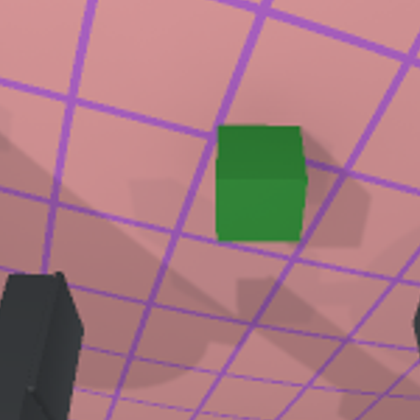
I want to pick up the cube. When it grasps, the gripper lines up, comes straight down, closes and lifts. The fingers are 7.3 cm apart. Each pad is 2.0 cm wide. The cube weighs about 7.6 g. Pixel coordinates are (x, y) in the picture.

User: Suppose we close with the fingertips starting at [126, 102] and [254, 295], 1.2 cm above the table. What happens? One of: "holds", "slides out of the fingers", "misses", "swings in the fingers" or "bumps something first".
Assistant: slides out of the fingers
